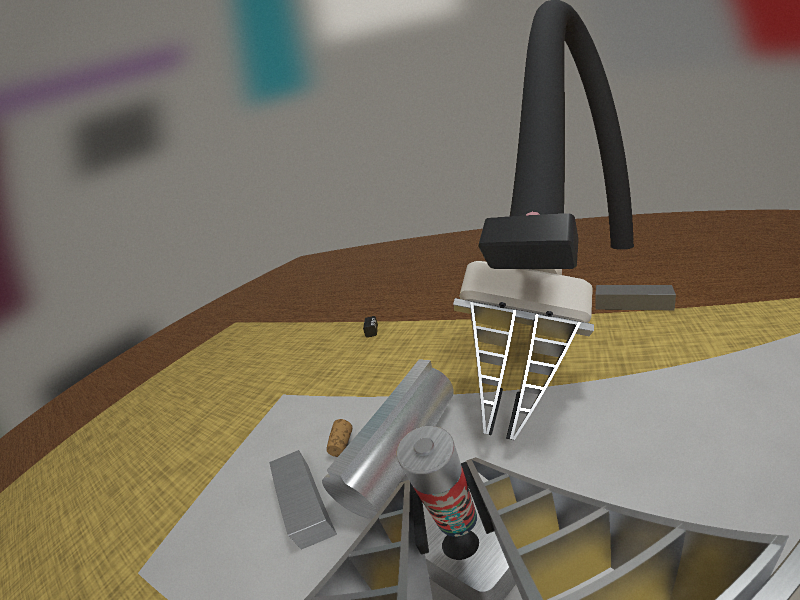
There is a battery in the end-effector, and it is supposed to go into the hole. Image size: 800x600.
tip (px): (457, 518)
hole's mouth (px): (460, 544)
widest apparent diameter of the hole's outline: 38 px
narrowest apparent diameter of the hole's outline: 30 px
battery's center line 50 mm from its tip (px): (424, 448)
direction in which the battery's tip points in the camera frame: [0.27, 0.84, 0.47]
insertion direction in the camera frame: [0.22, 0.92, 0.32]
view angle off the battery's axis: 22.5°
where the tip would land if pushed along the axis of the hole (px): (464, 548)
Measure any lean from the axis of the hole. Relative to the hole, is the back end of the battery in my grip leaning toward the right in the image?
No
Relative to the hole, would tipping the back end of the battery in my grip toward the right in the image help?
Yes
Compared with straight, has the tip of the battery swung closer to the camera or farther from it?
farther
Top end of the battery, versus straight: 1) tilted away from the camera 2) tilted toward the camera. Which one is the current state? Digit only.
2
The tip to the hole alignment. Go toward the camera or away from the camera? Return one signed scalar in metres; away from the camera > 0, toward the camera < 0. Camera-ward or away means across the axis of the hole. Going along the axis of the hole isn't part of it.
0.0027
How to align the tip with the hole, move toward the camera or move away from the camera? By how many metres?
away, 0.0027 m
